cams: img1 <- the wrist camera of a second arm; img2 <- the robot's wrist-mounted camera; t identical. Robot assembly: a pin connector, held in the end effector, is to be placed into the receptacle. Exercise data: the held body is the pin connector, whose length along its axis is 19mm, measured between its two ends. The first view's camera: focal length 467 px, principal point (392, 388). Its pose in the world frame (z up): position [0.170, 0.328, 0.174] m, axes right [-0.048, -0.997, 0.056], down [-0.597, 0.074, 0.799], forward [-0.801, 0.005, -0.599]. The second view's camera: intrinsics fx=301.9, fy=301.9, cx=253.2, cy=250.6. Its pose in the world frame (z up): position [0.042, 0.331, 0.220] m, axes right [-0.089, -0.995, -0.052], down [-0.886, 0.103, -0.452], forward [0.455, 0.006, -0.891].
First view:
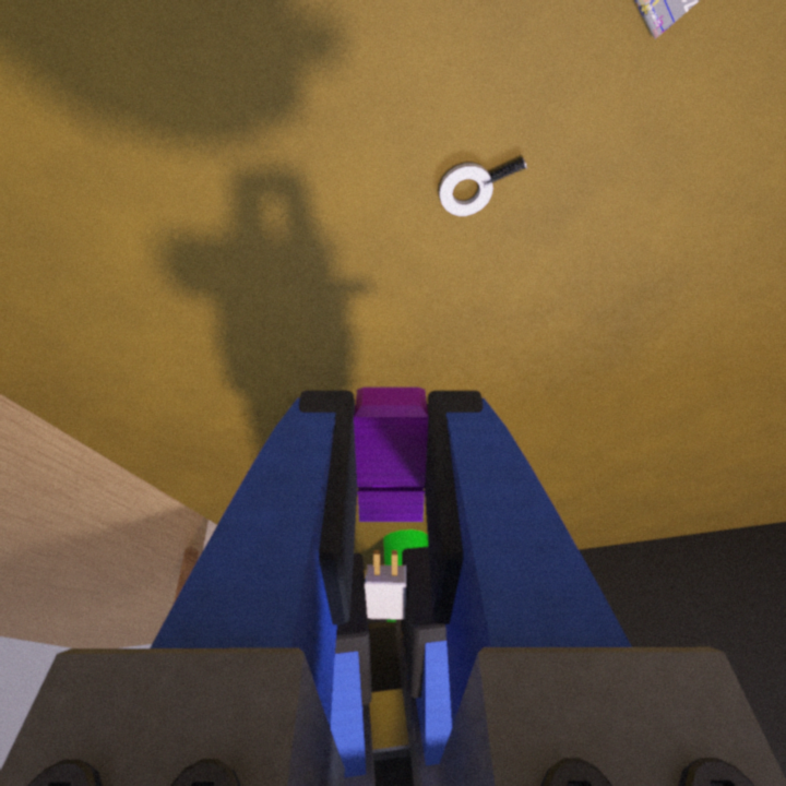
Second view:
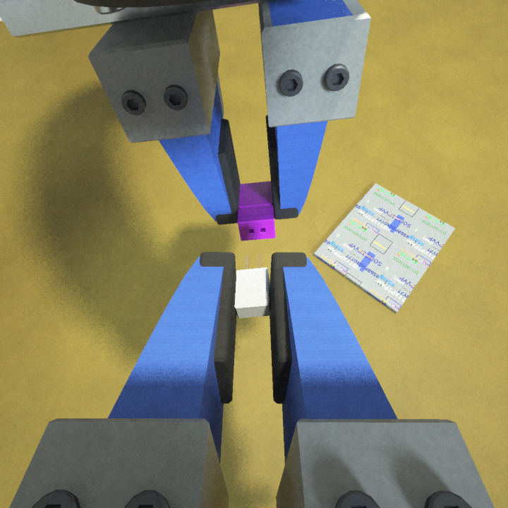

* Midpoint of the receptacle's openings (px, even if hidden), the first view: (391, 507)
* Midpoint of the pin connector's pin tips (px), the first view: (385, 552)
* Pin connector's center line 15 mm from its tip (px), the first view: (386, 599)
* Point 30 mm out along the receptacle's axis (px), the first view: (391, 606)
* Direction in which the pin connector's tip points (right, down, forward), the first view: [0.00, -0.84, -0.54]
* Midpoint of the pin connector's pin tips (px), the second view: (253, 256)
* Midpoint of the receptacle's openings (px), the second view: (256, 231)
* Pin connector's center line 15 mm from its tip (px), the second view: (253, 299)
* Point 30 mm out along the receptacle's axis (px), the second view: (257, 311)
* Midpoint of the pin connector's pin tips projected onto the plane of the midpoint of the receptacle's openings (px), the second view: (253, 230)
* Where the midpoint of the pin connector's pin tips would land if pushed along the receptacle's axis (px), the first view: (385, 509)
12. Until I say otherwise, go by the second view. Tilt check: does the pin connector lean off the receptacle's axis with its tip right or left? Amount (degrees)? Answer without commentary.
0°
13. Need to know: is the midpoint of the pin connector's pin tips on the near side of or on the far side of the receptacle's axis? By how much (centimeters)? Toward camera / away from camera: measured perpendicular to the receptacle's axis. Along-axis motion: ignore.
0.0 cm
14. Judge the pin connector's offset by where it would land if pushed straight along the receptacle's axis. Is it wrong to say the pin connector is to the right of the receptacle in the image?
Yes
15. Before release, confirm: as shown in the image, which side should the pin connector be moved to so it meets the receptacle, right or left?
Right
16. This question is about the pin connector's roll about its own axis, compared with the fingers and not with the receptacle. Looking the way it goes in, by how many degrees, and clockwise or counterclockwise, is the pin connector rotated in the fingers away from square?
It's rotated 8° counterclockwise away from square.
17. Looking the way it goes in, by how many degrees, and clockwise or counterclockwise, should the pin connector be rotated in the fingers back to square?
It should be rotated 8° clockwise back to square.
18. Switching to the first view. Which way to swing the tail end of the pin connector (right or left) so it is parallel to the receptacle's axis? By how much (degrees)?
0°
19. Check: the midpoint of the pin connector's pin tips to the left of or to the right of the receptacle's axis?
Left
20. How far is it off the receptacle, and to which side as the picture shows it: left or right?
1 mm to the left
